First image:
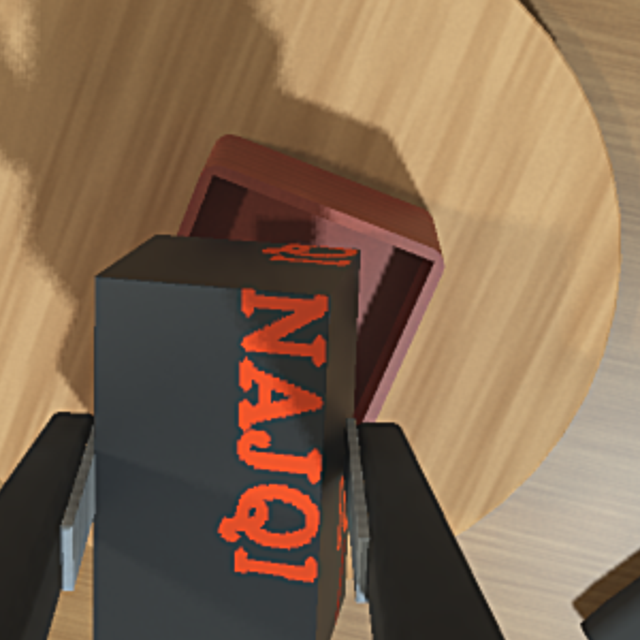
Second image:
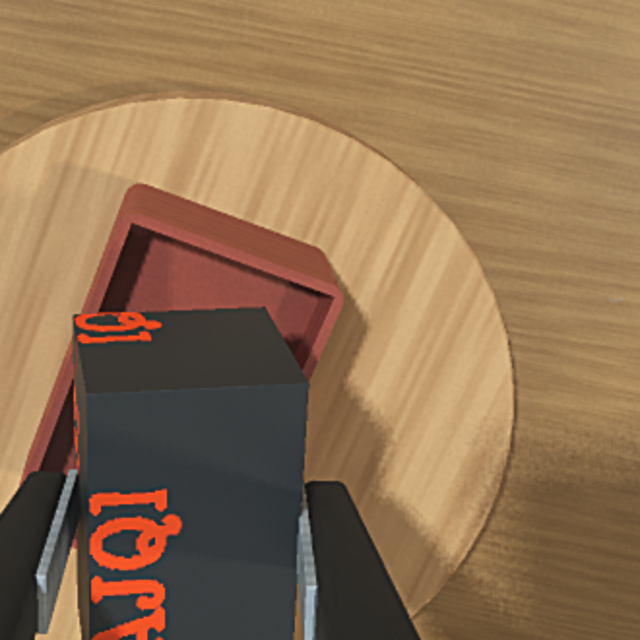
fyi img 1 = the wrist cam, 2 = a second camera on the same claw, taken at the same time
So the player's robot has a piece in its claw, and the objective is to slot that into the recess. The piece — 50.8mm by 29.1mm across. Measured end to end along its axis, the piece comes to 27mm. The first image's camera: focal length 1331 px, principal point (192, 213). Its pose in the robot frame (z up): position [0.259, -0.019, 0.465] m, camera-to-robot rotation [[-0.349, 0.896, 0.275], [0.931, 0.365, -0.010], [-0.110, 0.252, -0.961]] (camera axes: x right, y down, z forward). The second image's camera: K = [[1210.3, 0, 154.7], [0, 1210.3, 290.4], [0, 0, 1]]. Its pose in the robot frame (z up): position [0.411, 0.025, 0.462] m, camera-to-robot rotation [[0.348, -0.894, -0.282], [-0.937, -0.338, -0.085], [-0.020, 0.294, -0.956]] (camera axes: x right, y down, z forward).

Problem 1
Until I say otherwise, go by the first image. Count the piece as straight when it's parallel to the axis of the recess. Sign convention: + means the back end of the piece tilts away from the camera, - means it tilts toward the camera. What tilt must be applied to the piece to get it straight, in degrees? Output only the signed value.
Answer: +2.8
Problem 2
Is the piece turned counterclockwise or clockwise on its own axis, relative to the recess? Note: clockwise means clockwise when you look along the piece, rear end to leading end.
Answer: Counterclockwise
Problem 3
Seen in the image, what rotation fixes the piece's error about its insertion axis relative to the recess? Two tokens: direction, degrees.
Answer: clockwise 20.1
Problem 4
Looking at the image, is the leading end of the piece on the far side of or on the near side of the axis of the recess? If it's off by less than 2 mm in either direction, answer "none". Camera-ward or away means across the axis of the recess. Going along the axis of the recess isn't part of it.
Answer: none
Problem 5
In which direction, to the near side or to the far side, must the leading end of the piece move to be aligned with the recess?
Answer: Far side
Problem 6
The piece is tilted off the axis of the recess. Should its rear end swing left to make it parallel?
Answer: No
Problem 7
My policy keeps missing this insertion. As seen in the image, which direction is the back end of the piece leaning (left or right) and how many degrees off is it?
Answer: Left, 9.1 degrees
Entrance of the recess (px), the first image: (254, 383)
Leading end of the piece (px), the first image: (251, 415)
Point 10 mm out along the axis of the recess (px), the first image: (250, 408)
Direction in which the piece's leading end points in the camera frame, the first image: [0.26, -0.18, 0.95]
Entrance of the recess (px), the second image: (172, 412)
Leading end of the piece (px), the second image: (167, 460)
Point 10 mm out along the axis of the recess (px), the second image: (171, 436)
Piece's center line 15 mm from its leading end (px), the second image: (181, 510)
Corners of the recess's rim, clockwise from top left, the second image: (131, 222), (334, 296), (208, 584), (19, 520)
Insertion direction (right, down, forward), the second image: [0.02, -0.29, 0.96]
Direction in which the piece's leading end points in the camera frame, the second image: [-0.13, -0.36, 0.92]
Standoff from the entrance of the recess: 16 mm
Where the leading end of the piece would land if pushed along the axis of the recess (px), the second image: (168, 420)
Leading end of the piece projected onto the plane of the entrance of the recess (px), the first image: (258, 374)
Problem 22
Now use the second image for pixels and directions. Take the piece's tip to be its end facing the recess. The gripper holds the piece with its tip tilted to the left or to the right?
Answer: The tip is tilted to the left.
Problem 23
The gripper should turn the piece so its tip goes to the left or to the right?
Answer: So the tip goes to the right.
